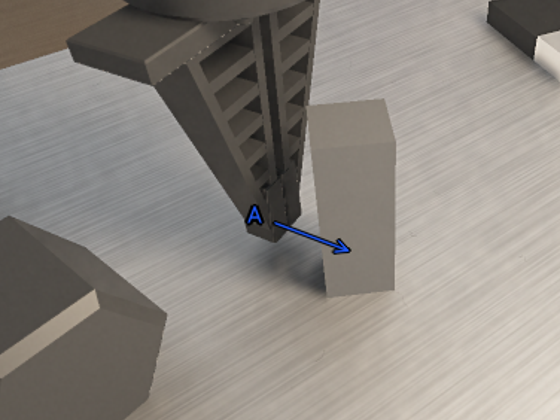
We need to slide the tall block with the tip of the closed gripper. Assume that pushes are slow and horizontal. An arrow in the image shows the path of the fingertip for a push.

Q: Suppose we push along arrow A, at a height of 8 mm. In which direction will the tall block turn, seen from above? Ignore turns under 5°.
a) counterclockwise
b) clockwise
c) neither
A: b
